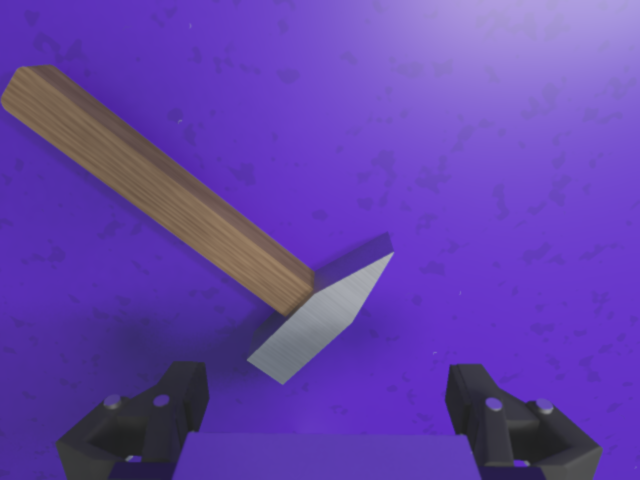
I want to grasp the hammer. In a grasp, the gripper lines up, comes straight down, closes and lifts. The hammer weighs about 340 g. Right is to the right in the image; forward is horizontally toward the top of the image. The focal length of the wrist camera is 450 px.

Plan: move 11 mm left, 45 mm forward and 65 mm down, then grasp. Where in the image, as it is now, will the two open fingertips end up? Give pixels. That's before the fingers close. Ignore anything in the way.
[208, 201] and [398, 201]

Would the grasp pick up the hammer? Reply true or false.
false

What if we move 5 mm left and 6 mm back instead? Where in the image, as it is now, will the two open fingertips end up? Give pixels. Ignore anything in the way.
[196, 392] and [431, 394]

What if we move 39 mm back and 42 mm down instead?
[237, 382] and [415, 384]

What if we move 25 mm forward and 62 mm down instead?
[235, 245] and [420, 245]

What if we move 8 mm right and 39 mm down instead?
[247, 318] and [443, 319]

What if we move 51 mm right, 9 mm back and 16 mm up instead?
[353, 437] and [612, 440]

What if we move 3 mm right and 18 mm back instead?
[219, 416] and [448, 418]

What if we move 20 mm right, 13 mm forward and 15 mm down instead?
[266, 326] and [494, 328]
